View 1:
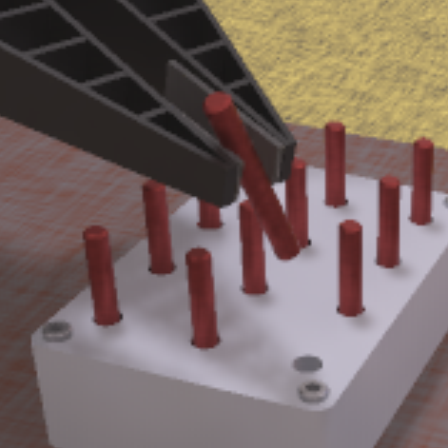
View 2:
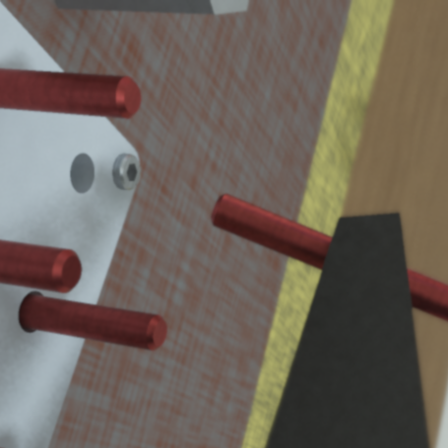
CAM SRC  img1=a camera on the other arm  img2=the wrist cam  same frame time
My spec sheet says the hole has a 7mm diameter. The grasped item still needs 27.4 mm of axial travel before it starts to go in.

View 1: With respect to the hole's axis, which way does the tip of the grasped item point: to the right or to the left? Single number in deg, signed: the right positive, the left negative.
16
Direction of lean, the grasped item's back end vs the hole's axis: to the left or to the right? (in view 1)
Left
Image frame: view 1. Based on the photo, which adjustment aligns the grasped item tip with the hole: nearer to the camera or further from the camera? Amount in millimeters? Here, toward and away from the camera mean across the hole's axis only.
Nearer, 3 mm
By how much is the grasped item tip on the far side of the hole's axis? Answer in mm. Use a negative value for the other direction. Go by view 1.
3
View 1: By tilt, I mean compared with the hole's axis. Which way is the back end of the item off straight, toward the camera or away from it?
Toward the camera, by 17°.
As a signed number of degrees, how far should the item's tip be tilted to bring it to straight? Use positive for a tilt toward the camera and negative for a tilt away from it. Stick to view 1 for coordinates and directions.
+17°
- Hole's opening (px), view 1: (307, 364)
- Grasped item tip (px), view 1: (289, 253)
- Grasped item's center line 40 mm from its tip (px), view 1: (223, 117)
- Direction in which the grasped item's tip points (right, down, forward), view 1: [0.17, 0.58, 0.79]
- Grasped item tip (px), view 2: (215, 207)
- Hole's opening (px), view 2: (82, 173)
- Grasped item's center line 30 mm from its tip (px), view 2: (389, 279)
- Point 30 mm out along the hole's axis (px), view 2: (240, 190)
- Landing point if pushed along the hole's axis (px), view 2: (70, 191)
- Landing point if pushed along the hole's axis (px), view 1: (293, 356)
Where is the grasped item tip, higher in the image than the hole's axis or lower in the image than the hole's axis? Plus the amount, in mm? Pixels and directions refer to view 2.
Lower, 3 mm
